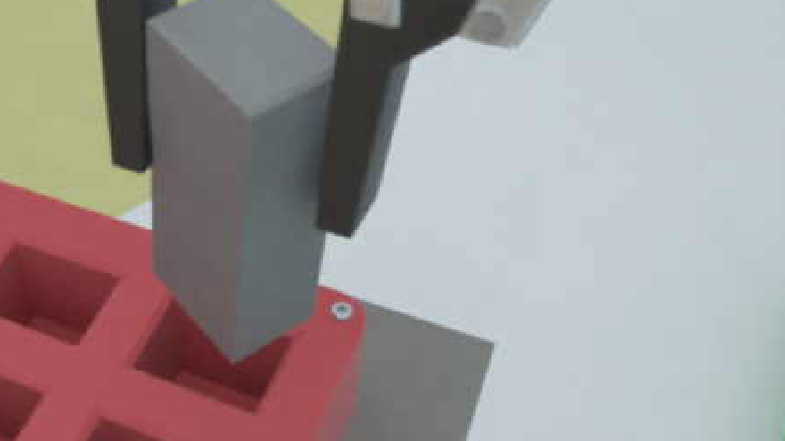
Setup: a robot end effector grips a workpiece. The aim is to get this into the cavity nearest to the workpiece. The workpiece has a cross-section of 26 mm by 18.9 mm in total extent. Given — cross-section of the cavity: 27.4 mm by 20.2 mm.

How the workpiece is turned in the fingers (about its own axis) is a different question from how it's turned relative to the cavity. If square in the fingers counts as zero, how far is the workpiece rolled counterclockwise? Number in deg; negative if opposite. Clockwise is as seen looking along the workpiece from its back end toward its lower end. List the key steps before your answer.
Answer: Across its lower end, its midline runs from (195, 317) to (265, 278)
Square in the fingers, that would run from (212, 329) to (249, 267)
So it's rolled about 28° clockwise
Answer: -28
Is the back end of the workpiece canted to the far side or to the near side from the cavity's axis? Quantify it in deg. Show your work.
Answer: Lower end at (231, 297)
50 mm back along its center line: (244, 106)
If it were straight, that would be at (226, 99)
The difference has a component of 6.8 px to the near side
At about 4.2 px/mm, that's 6.8 / 4.2 = 1.6 mm
Its back end leans asin(1.6 / 50) = 2° that way, so its lower end points to the far side
Answer: Near side, 2°
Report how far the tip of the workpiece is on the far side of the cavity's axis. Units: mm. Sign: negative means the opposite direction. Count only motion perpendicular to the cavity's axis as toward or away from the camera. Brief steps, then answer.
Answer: Lower end at (231, 297), cavity at (212, 348)
Gap along the axis ≈ 15.0 mm
Pushed straight in, it lands at (232, 343)
Its miss has a component of 4.6 px to the far side
Scale that way ≈ 3.96 px/mm
Offset = 4.6 / 3.96 = 1.2 mm
Answer: 1.2
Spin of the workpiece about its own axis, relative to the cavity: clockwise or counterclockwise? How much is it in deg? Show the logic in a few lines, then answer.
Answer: Across its lower end, its midline runs from (195, 317) to (265, 278)
Matched to the cavity, that would run from (212, 329) to (248, 267)
So it's rolled about 29° clockwise
Answer: Clockwise, 29°
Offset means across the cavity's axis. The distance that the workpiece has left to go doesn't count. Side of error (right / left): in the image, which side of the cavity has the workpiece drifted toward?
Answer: Right
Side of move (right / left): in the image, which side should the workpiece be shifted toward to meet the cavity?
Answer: Left
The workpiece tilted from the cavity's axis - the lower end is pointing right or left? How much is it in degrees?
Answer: Left, 3°
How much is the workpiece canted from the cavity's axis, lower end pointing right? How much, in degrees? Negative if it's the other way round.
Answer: -3
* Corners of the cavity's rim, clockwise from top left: (173, 292), (293, 333), (254, 410), (130, 363)
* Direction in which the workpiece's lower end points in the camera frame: [0.03, 0.62, 0.78]
